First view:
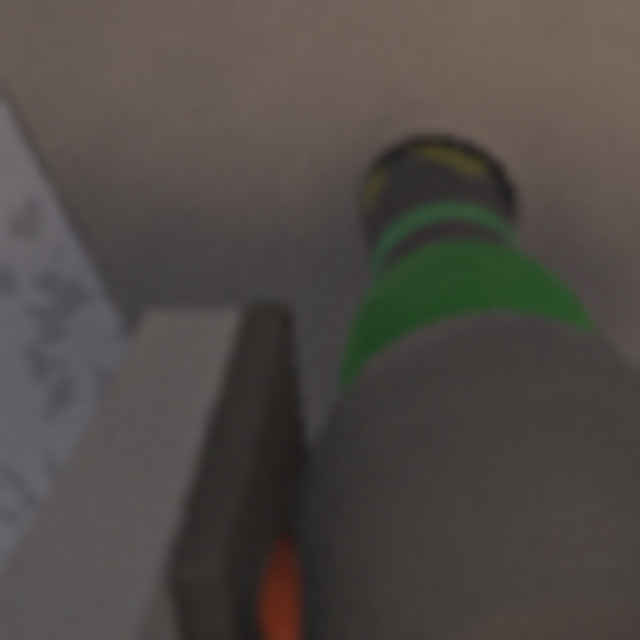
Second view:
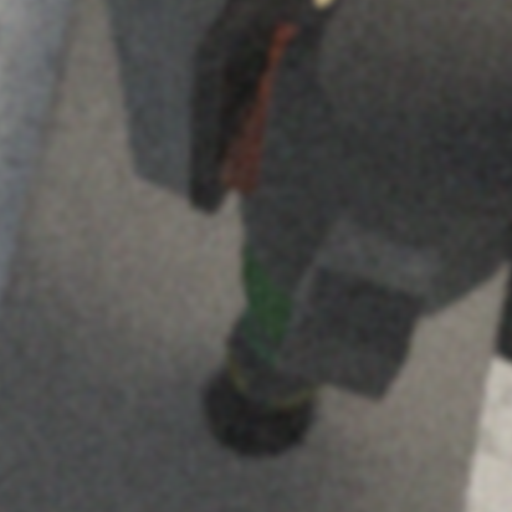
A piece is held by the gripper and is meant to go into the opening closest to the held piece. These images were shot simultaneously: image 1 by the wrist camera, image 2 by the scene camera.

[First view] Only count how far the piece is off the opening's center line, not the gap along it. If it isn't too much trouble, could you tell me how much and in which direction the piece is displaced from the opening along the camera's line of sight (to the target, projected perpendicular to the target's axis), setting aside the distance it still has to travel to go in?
2.1 mm toward the camera

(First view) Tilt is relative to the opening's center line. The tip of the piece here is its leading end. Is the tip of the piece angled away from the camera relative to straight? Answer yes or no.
yes

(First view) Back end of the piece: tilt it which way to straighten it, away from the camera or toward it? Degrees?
Away from the camera, 3°

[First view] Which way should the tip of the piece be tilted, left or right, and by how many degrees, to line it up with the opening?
Right, 11 degrees

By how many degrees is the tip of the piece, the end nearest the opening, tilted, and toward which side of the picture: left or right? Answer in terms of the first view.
11° to the left

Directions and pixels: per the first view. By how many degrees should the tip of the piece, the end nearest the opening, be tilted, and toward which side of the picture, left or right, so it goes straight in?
11° to the right
